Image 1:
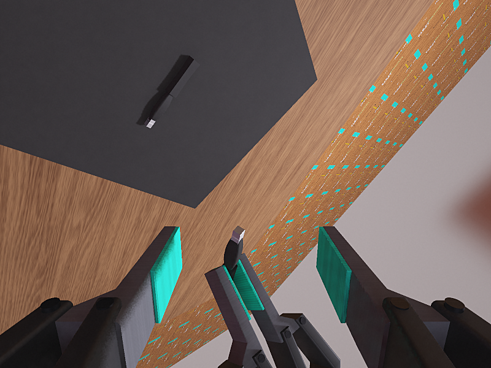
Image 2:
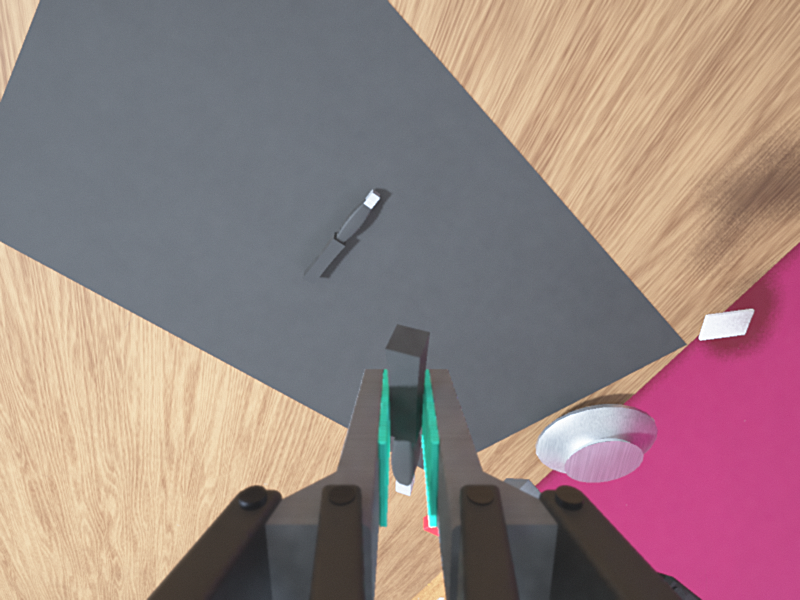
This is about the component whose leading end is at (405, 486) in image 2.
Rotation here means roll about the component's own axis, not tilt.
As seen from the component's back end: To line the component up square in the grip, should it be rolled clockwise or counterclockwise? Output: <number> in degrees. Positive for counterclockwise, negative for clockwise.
19
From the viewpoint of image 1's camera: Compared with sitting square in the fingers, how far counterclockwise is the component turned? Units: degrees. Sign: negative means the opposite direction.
19
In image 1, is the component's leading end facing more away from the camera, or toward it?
Toward
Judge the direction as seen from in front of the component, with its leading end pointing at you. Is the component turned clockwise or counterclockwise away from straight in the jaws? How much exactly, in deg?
Counterclockwise, 19°
